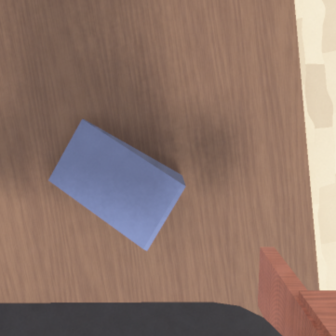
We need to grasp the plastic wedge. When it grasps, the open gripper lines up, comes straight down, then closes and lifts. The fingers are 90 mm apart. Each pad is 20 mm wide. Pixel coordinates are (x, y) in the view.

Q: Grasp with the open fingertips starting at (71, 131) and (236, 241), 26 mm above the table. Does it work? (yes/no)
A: no
